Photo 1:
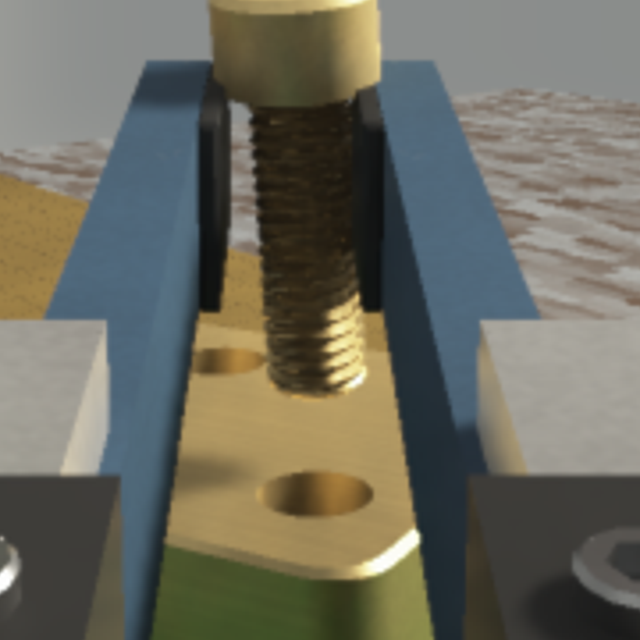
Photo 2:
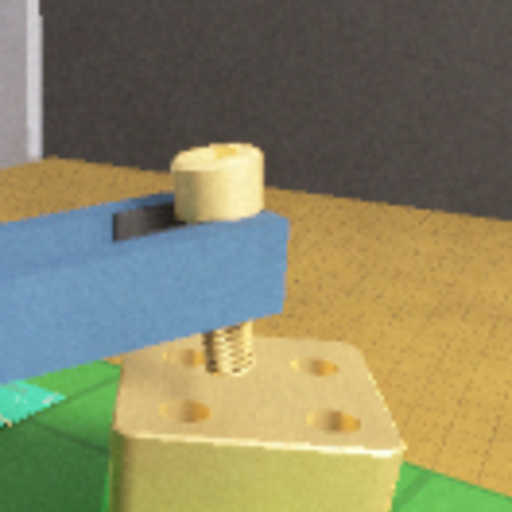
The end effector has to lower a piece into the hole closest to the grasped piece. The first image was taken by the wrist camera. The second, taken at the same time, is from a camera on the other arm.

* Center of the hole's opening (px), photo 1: [315, 493]
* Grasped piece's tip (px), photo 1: [317, 376]
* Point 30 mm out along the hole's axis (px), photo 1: [310, 172]
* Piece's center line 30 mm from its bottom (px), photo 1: [298, 84]
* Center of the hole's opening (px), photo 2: [185, 410]
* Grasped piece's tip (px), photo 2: [229, 367]
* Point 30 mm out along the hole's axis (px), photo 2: [199, 258]
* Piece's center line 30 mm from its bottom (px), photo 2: [219, 212]
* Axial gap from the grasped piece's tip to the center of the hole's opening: 8 mm
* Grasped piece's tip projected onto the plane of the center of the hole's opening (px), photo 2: [224, 404]
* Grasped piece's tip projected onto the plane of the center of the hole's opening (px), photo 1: [318, 457]
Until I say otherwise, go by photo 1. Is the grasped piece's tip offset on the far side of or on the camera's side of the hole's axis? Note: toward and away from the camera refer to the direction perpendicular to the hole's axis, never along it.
Far side
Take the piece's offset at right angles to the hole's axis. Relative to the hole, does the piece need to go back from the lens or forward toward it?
Forward toward the lens, 9 mm.
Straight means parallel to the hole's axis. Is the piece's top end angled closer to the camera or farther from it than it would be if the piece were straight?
It's angled closer to the camera.
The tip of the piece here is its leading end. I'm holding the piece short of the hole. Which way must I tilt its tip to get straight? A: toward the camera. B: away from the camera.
A
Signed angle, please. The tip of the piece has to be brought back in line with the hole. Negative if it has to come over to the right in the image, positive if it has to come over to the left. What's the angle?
3°
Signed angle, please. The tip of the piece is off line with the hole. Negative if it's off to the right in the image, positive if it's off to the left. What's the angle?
-3°
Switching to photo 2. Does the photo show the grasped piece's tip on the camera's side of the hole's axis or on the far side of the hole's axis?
Far side
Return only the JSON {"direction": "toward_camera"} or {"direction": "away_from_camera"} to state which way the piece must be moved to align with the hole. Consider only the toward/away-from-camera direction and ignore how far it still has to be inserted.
{"direction": "toward_camera"}
